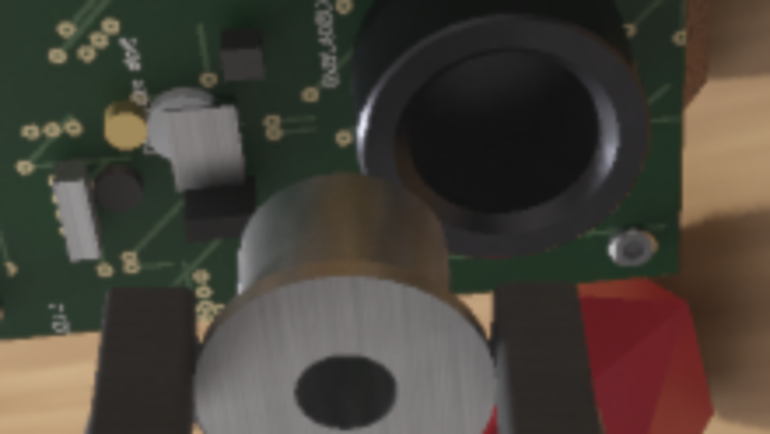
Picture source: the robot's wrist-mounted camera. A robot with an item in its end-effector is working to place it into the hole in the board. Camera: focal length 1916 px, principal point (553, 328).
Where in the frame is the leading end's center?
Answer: (344, 256)
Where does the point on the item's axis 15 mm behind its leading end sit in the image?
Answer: (346, 371)
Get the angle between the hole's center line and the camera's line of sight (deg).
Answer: 35°
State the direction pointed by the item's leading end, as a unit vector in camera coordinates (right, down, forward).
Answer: [-0.09, -0.65, 0.75]
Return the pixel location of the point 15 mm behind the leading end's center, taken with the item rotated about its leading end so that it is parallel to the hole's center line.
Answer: (353, 368)
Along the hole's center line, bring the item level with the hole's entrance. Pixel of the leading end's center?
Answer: (337, 163)
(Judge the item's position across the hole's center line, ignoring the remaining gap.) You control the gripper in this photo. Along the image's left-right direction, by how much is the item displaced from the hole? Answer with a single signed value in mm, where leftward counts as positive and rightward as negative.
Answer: +15.9 mm
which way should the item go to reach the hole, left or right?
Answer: right
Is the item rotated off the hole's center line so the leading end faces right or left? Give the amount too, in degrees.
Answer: right, 2°
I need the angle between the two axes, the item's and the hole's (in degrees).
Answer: 2°
